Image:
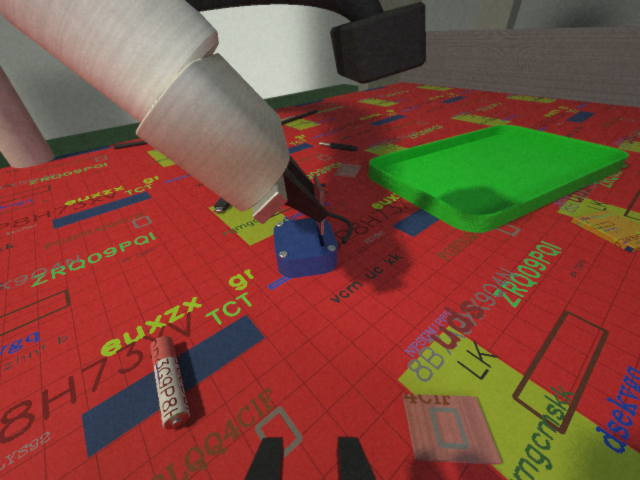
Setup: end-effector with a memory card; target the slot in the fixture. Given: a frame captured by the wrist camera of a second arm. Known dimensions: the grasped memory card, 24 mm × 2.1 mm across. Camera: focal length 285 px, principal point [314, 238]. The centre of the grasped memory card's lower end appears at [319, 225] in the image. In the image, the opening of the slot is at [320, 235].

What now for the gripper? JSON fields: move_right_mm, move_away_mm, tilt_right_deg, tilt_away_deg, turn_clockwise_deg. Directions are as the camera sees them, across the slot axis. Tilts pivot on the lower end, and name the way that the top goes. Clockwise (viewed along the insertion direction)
{"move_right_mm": 0.1, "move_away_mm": 0.4, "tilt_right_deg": 0, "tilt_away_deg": 0, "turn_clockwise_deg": 0}
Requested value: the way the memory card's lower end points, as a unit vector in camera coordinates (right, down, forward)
[0.04, 0.81, 0.59]
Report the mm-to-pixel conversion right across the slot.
1.4
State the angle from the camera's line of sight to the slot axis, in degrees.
54.0
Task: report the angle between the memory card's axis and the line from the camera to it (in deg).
56.5
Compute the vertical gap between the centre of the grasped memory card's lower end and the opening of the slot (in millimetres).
9.5
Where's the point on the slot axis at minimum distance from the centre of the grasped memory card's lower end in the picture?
[319, 224]
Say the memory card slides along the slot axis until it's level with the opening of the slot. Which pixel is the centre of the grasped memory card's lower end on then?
[319, 236]
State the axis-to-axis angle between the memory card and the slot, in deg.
0.3
